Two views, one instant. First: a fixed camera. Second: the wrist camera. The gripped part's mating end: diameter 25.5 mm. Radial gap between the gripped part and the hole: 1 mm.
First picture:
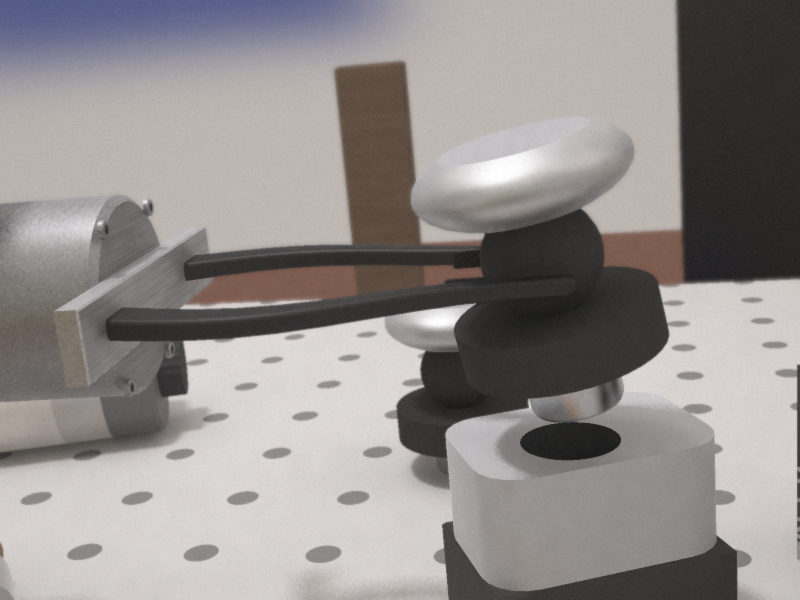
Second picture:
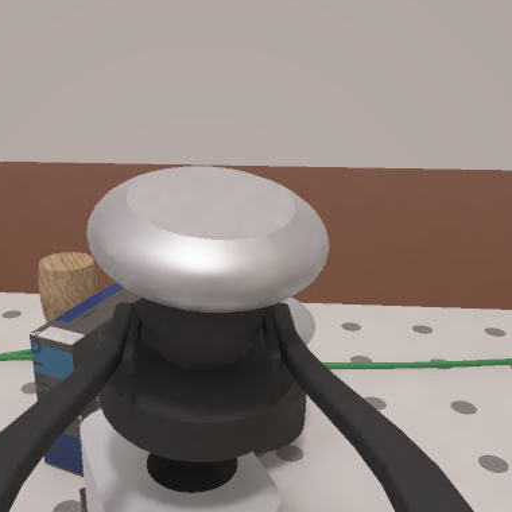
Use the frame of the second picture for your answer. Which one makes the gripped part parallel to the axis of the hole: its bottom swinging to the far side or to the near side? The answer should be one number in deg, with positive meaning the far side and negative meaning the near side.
-11

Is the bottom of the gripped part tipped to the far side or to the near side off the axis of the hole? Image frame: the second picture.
Far side

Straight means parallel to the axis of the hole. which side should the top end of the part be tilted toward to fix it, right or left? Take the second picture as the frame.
left

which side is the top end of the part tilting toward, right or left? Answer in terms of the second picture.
right

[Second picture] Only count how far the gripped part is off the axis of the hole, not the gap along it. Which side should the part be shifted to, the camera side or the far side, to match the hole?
The camera side, 2.8 mm.
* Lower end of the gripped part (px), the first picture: (578, 401)
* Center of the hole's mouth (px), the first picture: (570, 440)
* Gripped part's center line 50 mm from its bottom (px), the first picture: (534, 229)
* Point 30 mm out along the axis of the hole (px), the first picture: (564, 336)
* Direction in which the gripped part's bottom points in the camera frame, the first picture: [0.28, 0.92, 0.29]
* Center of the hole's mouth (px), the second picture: (192, 461)
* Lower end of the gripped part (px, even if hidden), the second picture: (192, 425)
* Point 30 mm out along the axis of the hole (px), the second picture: (191, 375)
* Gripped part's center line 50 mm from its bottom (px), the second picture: (204, 284)
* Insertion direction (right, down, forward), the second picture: [0.00, 0.92, 0.40]
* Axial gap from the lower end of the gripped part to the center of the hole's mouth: 11.3 mm
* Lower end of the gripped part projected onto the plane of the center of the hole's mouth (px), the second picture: (192, 455)
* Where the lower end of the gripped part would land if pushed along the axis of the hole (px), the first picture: (580, 439)

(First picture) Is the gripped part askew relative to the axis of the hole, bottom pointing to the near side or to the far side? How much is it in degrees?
Far side, 4°

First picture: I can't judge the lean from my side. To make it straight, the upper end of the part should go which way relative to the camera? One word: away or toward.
away
